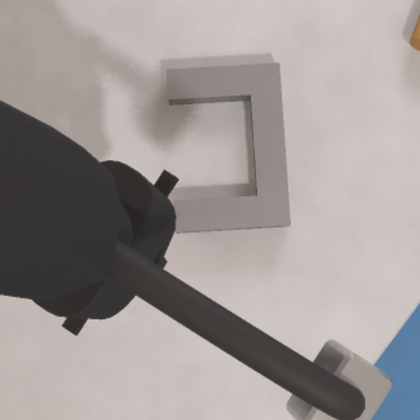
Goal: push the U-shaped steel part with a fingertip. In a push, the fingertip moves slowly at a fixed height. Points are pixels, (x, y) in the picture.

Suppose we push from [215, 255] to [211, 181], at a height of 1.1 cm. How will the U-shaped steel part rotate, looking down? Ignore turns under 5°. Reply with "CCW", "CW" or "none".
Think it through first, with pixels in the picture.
In the picture, it goes mostly up.
The center of mass is at [240, 147].
The push's line passes left of the center of mass.
Pushing up, left of the center of mass, turns it clockwise.
Answer: CW
